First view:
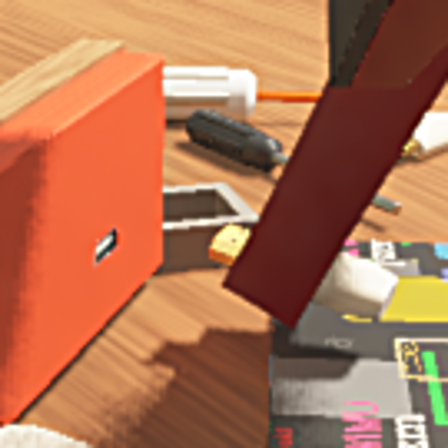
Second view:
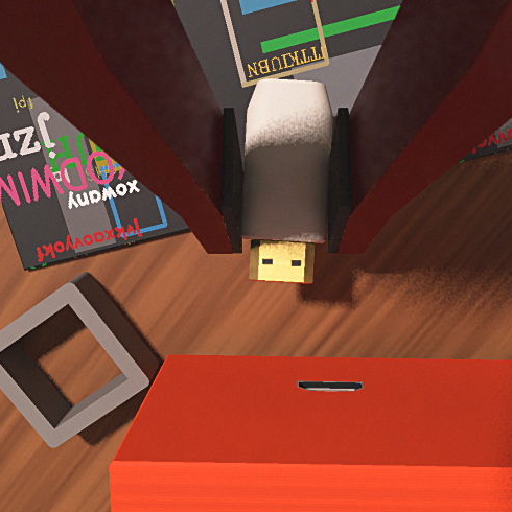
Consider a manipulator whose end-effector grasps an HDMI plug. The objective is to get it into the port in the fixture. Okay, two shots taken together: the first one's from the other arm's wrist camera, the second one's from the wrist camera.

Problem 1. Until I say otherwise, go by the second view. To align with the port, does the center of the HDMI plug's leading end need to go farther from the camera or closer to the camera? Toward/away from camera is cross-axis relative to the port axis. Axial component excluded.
farther

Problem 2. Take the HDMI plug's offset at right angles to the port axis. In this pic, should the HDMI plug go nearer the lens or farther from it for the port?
Farther

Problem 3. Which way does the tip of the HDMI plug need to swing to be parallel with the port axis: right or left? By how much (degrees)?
2 degrees right

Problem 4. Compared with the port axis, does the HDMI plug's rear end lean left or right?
right

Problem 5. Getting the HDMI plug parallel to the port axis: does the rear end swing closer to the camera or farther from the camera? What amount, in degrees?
12 degrees closer

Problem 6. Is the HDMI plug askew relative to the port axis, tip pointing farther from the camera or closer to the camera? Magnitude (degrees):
12 degrees closer

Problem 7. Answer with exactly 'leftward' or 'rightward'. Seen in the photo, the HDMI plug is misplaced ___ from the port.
leftward

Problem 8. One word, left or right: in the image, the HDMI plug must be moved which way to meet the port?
right
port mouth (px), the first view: [106, 245]
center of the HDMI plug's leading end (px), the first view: [219, 239]
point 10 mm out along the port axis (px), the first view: [146, 250]
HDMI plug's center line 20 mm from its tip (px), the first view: [297, 266]
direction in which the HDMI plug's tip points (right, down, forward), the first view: [-0.91, -0.31, 0.29]
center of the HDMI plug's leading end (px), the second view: [280, 282]
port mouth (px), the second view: [330, 386]
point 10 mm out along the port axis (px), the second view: [331, 344]
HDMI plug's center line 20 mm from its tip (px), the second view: [285, 190]
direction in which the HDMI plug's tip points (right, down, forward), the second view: [-0.06, 1.00, 0.02]
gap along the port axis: 24 mm
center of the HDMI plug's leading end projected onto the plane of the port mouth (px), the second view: [279, 386]
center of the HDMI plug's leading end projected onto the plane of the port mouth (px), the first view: [124, 226]
